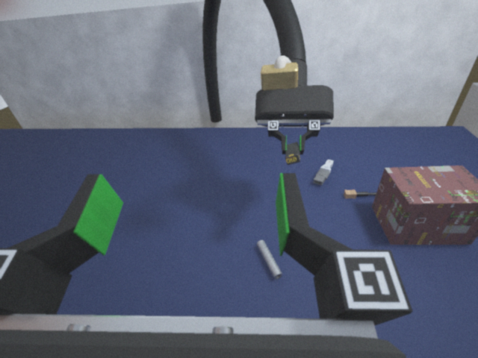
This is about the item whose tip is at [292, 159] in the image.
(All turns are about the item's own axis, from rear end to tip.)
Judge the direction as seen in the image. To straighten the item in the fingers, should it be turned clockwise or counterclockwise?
clockwise
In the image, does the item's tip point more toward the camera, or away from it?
toward
